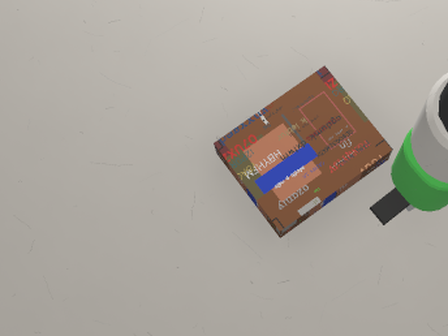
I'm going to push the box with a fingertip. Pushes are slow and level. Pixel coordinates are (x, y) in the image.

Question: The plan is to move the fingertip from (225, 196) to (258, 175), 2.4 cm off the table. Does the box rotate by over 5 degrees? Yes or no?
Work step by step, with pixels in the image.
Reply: In the image, it goes mostly right.
The center of mass is at (302, 151).
The push's line passes through the center of mass.
Pushing right, through the center of mass, slides it with almost no turn.
Answer: No
